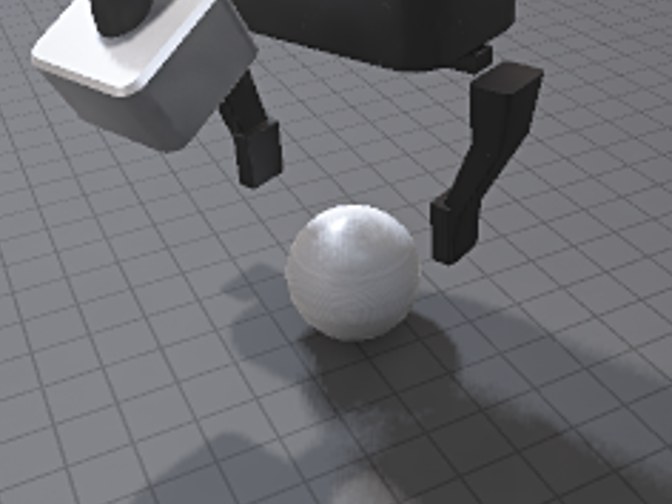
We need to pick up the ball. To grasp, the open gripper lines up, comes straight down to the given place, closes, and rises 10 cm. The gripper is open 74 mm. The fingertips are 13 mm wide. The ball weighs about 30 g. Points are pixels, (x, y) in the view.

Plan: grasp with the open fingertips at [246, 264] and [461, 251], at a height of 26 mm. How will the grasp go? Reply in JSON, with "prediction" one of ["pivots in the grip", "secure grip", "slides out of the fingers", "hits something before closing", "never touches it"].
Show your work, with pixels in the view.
Way in: clear.
The fingers overlap it by 20 mm from their tips.
Width at the pads: 44 mm
Once gripped, the pads press on it about 10° from head-on.
Weight: about 30 g
Center of mass: [354, 272], 4 mm horizontally from the middle of where it's gripped
The pads can hold that.
Answer: {"prediction": "secure grip"}
